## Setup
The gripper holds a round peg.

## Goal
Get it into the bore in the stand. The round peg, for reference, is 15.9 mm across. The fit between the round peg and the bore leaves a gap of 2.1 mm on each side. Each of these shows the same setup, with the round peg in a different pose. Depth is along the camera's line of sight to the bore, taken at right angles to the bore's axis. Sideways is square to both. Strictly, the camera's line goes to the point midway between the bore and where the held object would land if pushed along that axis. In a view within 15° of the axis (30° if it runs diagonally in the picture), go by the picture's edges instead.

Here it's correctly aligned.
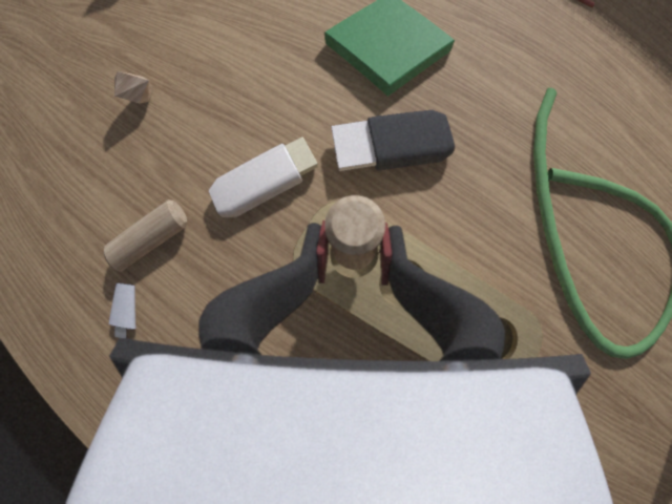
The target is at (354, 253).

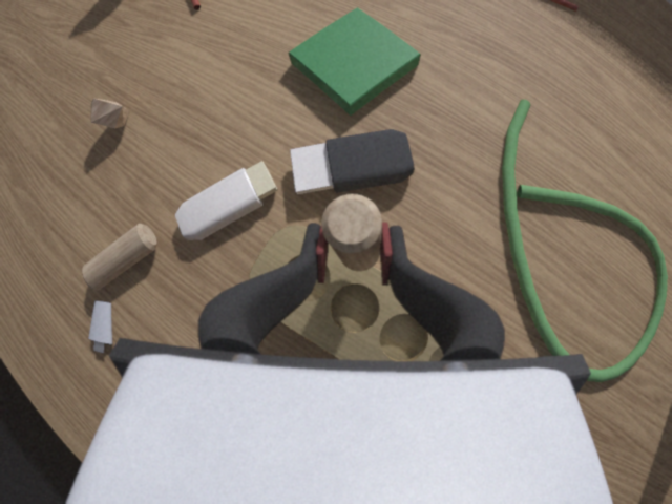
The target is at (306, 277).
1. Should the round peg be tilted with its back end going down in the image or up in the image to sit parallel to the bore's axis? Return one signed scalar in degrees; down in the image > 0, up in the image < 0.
1

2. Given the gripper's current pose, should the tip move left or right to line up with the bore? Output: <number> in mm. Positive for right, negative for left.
-22.1

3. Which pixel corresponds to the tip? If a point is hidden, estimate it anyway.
(359, 251)

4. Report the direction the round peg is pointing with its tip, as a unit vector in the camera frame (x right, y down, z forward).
[0.11, 0.17, 0.98]

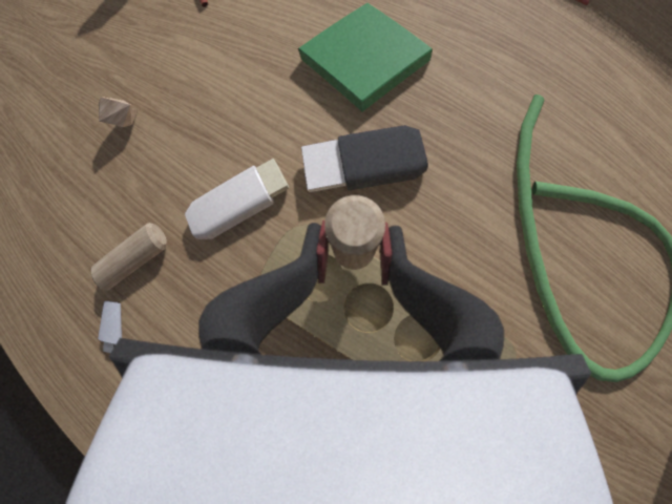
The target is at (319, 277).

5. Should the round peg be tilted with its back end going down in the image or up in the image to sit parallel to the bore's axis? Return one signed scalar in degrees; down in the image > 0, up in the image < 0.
0

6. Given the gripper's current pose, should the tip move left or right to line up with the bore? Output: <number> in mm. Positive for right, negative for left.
-14.7

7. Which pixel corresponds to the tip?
(354, 249)

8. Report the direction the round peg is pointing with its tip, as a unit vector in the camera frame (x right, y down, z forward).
[0.04, 0.14, 0.99]

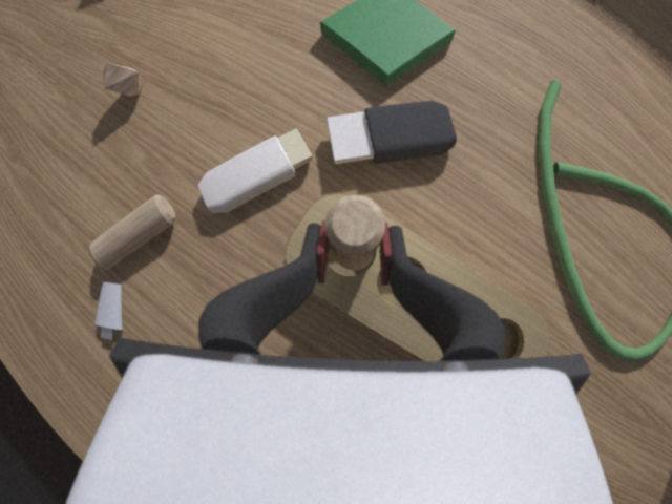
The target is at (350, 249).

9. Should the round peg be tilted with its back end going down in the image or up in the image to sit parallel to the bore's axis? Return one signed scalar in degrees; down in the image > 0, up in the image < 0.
0

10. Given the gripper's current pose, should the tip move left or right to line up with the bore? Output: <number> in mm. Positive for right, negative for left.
-1.4

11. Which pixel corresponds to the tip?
(353, 249)

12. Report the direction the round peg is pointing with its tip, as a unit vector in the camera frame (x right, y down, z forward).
[0.04, 0.15, 0.99]

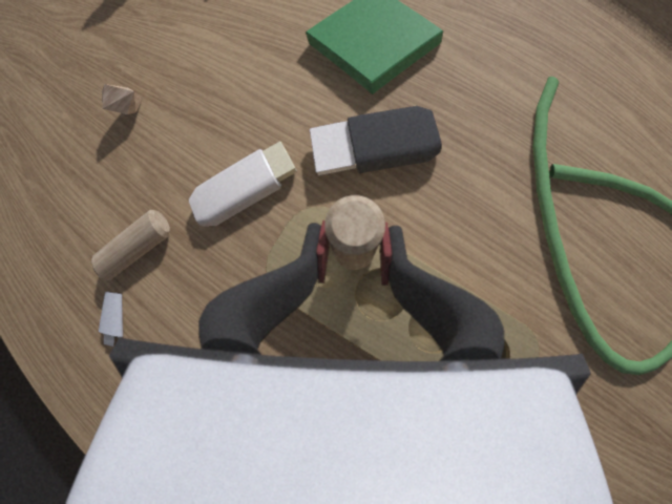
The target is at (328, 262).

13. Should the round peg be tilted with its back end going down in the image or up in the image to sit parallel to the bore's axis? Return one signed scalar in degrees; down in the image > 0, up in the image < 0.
-1

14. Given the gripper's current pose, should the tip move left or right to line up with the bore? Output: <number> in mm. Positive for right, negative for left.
-9.9

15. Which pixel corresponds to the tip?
(354, 249)

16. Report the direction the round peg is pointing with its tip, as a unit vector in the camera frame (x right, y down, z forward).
[0.04, 0.14, 0.99]

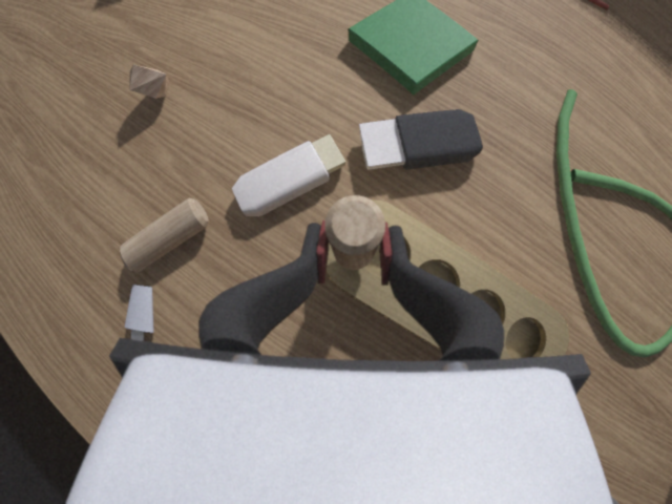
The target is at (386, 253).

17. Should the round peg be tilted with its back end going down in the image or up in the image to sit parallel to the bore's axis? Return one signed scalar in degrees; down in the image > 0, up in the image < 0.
0

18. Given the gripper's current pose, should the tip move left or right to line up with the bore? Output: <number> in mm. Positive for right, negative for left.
12.9

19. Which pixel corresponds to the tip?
(354, 249)

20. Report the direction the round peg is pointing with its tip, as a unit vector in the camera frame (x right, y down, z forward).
[0.04, 0.14, 0.99]

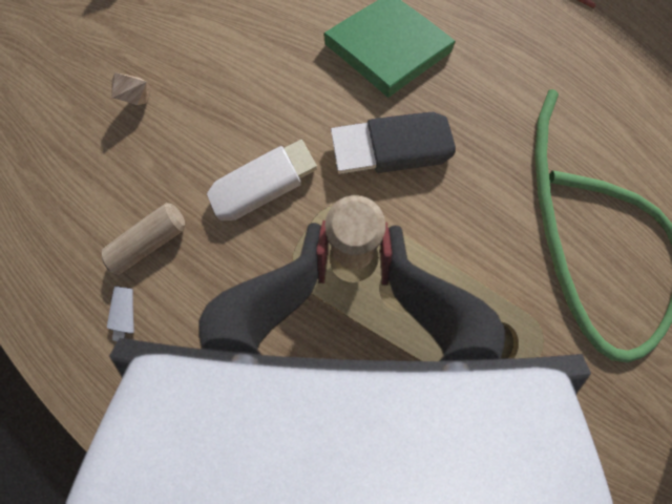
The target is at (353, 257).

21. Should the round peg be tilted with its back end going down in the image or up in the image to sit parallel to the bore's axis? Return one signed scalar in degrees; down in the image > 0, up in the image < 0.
0

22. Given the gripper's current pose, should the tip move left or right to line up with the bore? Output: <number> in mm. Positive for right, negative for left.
0.1

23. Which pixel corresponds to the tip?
(353, 249)

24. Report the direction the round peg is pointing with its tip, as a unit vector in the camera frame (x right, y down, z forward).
[0.04, 0.14, 0.99]

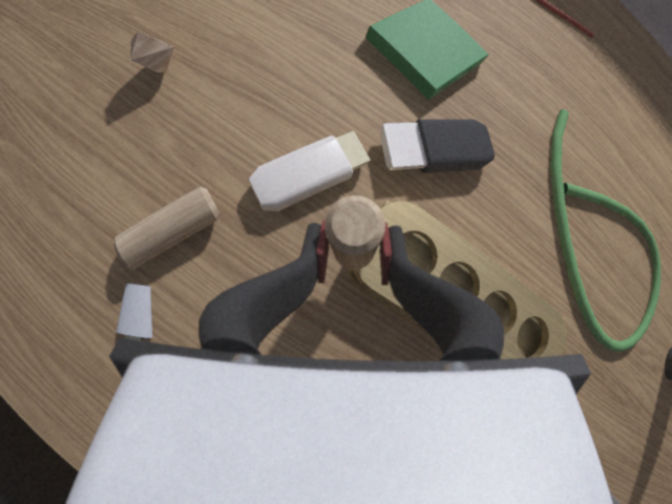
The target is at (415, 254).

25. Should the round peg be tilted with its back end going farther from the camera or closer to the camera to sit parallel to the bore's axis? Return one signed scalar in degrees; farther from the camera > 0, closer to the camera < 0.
10

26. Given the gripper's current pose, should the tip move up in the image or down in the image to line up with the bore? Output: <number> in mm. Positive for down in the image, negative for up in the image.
12.0

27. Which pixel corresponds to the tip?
(354, 249)

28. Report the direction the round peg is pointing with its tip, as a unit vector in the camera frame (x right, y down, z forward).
[0.04, 0.14, 0.99]
